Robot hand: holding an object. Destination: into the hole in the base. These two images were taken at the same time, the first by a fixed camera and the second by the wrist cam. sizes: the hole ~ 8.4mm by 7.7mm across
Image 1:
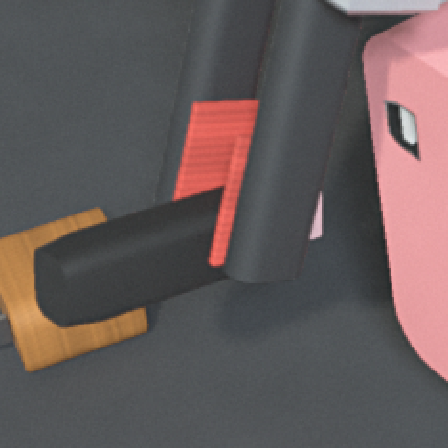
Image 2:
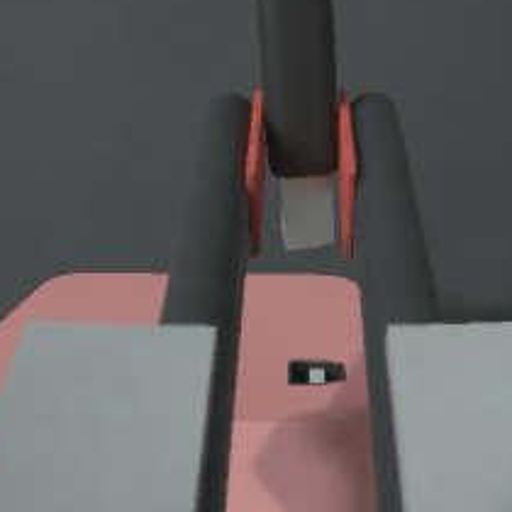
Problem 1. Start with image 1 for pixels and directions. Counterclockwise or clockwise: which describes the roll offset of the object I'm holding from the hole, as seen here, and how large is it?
Counterclockwise, 5°.

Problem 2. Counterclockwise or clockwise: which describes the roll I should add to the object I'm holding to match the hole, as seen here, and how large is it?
Clockwise, 5°.

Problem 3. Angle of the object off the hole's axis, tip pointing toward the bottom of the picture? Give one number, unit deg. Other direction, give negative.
+8

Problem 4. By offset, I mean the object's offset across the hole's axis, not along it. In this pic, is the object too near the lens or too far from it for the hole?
Too far

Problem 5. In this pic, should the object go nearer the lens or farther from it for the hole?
Nearer

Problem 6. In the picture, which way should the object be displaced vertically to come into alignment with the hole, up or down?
Up

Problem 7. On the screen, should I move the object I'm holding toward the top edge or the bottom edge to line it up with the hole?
top

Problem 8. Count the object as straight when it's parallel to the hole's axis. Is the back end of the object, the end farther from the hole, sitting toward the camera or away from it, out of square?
Toward the camera
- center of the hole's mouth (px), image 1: x=402, y=127
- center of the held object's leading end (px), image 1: x=308, y=204
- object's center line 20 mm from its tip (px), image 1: x=203, y=238
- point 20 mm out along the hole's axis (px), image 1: x=301, y=179
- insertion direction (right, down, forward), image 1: [0.77, -0.44, 0.46]
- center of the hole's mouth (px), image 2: x=316, y=372
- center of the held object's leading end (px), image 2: x=307, y=236
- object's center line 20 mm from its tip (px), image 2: x=299, y=108
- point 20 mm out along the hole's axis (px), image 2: x=317, y=244
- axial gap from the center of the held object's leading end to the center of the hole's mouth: 2.02 cm
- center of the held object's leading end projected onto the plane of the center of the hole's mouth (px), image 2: x=308, y=361
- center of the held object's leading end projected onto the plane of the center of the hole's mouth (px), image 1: x=409, y=151

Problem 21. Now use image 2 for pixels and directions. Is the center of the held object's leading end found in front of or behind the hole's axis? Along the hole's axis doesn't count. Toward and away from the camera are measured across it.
behind

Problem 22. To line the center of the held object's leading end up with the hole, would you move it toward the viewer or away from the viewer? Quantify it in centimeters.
0.41 cm toward
